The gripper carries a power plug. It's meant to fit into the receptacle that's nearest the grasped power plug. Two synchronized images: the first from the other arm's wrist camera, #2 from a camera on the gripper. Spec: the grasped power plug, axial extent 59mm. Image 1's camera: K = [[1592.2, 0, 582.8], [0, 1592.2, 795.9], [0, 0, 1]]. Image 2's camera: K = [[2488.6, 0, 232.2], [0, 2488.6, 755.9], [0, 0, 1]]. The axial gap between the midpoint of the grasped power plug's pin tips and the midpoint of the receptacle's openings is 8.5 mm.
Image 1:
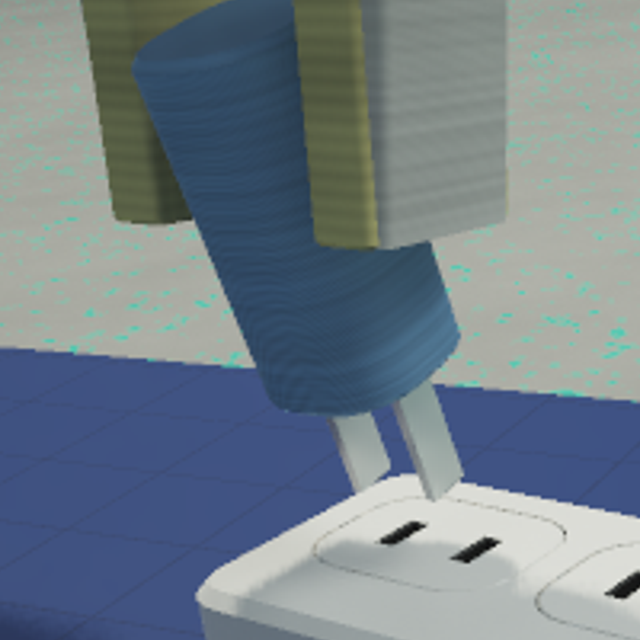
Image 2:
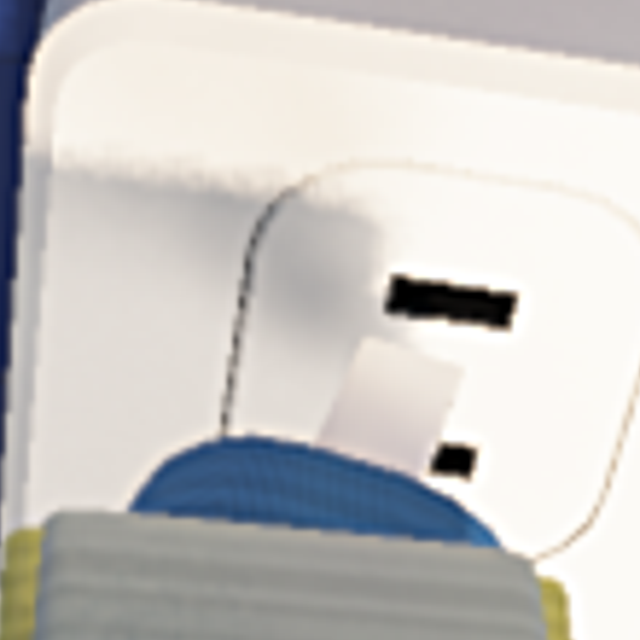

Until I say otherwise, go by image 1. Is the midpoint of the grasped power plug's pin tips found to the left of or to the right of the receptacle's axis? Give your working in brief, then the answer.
Tip at (409, 485), receptacle at (439, 541)
Gap along the axis ≈ 8.5 mm
Pushed straight in, it lands at (417, 545)
Its miss has a component of 22.2 px to the left
Scale that way ≈ 7.42 px/mm
Offset = 22.2 / 7.42 = 3.0 mm
Final answer: left
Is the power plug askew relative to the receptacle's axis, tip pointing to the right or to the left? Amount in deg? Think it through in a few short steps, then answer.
Tip at (409, 485)
50 mm back along its center line: (268, 104)
If it were straight, that would be at (357, 75)
The difference has a component of 91.3 px to the left
At about 8.86 px/mm, that's 91.3 / 8.86 = 10.3 mm
Its tail end leans asin(10.3 / 50) = 12° that way, so its tip points to the right
Final answer: 12° right
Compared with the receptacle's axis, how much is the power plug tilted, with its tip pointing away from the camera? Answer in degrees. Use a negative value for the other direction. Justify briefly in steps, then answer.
If it were straight, the power plug would be seen about 69° from end-on
It's seen about 63° from end-on
Its tail end leans 69 - 63 = 6° nearer to the camera, so its tip points further from the camera
Final answer: 6
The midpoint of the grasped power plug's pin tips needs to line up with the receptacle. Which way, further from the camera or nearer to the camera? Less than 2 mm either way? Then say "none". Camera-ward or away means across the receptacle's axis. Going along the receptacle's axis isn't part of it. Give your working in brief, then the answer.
Image 1: tip at (409, 485), receptacle at (439, 541)
Image 2: tip at (394, 443), receptacle at (433, 381)
Let g be the gap along the axis, d the offset away from image 1's camera, and s the offset to the right in image 1
s ≈ -3.0 mm
In image 1 it looks 7.6 mm out along the axis: 0.92 g + 0.39 d = 7.6
In image 2 it looks -2.2 mm across the axis (right is positive): 0.84 d + 0.54 s = -2.2
Solving: g = 8.6 mm, d = -0.7 mm
Final answer: none
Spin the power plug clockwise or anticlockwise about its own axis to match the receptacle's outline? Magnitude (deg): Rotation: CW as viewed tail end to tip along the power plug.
1° anticlockwise
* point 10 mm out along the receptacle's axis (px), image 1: (430, 471)
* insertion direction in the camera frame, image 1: [0.06, 0.84, 0.54]
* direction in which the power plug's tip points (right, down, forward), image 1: [0.25, 0.73, 0.63]
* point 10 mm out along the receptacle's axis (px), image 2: (428, 487)
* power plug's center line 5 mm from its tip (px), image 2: (374, 489)
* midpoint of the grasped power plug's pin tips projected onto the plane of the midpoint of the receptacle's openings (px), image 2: (400, 353)
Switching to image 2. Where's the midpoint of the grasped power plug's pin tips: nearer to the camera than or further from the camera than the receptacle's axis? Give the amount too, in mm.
2.1 mm nearer
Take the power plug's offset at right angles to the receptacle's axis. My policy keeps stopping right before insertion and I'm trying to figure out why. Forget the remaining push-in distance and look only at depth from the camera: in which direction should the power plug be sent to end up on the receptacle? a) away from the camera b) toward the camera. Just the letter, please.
a
